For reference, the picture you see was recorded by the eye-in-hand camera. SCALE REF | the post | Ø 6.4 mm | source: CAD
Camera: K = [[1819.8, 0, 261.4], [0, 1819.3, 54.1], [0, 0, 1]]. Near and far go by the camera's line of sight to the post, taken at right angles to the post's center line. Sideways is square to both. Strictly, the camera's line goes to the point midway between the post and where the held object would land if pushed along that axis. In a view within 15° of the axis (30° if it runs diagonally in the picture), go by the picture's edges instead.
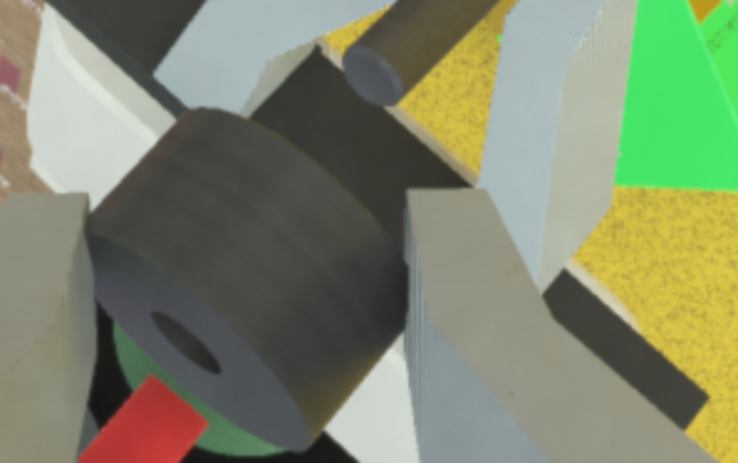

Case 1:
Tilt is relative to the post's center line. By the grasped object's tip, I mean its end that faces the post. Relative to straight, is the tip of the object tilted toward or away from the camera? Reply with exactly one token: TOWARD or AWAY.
TOWARD
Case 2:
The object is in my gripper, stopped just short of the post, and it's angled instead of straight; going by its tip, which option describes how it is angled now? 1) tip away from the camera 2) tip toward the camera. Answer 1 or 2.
2
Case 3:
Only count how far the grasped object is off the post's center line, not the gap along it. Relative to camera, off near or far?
Near
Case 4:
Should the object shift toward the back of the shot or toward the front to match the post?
Toward the back
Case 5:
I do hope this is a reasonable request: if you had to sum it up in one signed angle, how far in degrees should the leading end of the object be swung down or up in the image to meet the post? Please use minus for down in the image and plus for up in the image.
-3°
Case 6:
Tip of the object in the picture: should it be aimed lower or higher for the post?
lower
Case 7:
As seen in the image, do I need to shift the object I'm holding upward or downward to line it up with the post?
upward
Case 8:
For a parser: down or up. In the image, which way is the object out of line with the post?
down
